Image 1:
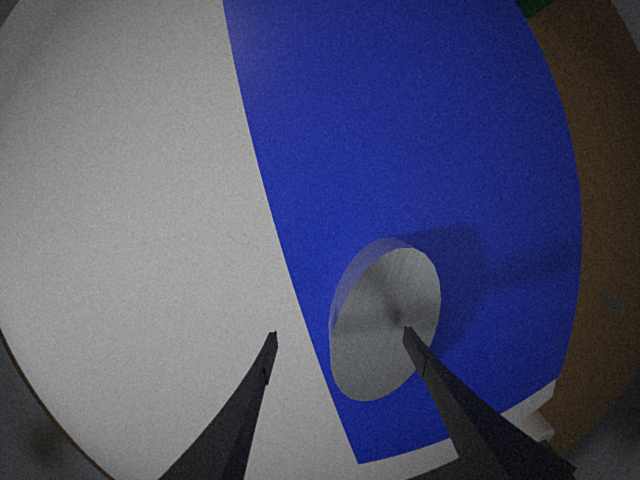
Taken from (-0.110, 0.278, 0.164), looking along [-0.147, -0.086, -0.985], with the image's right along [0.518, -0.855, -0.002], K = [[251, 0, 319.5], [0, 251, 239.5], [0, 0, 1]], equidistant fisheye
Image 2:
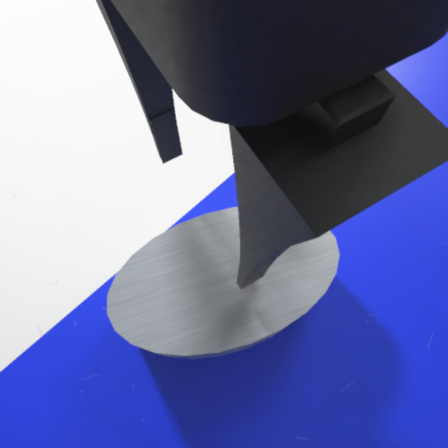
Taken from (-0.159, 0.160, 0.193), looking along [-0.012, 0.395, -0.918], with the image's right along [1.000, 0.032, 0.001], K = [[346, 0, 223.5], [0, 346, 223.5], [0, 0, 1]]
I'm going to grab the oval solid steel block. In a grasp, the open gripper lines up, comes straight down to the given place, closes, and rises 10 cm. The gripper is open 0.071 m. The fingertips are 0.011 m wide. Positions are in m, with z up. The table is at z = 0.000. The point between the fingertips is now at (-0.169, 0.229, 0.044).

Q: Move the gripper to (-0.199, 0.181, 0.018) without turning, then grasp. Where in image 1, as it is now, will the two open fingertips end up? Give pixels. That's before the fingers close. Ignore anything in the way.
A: (323, 377) and (415, 369)

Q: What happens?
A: It slips out of the fingers as they lift.

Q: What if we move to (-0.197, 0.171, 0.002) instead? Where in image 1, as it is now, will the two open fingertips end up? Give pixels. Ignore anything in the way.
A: (334, 367) and (418, 360)

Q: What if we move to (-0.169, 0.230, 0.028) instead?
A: (280, 325) and (395, 321)
